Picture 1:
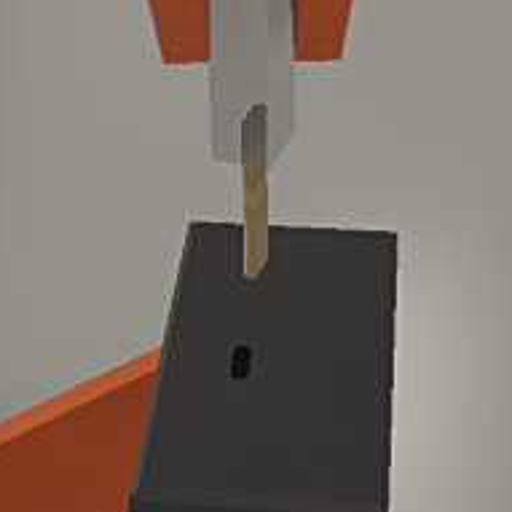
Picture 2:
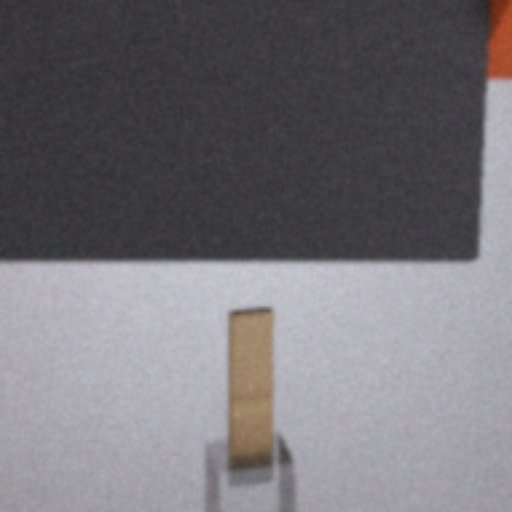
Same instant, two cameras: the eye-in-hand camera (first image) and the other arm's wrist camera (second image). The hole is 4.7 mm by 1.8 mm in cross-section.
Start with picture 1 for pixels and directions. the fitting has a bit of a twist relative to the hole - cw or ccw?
cw
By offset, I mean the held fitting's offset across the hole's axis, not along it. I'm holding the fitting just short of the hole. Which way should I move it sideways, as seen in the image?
Left.
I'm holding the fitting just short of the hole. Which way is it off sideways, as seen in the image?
Right.
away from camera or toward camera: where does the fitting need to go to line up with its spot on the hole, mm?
toward camera, 4 mm
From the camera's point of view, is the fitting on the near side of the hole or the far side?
The far side.
